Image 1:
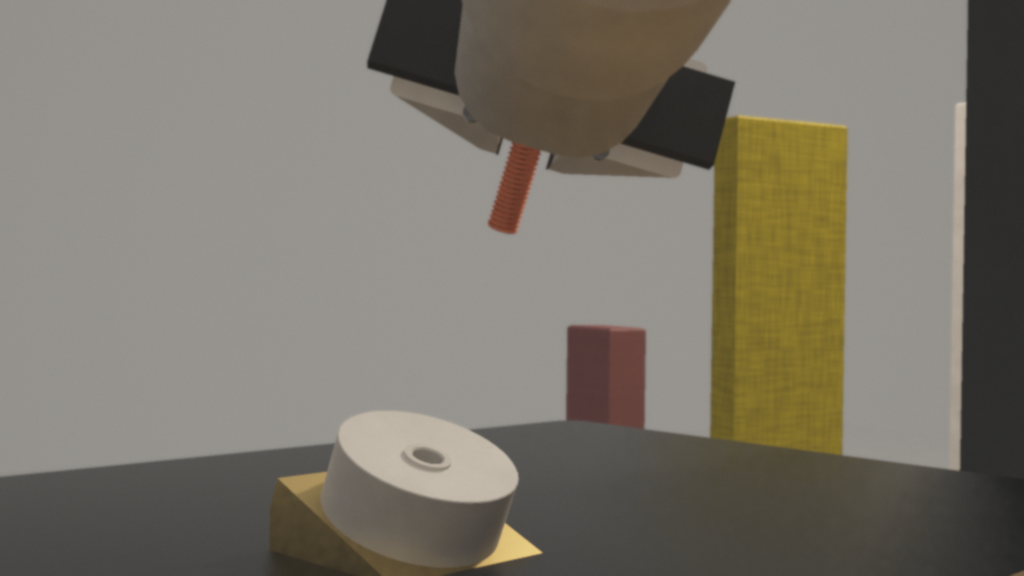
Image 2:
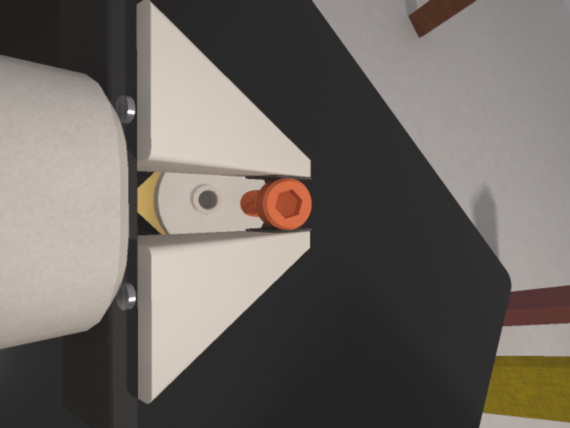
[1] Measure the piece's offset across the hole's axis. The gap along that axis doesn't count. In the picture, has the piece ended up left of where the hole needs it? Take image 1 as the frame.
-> No
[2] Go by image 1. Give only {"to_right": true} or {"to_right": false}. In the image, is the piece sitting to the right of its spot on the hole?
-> {"to_right": true}
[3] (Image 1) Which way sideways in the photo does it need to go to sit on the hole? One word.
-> left
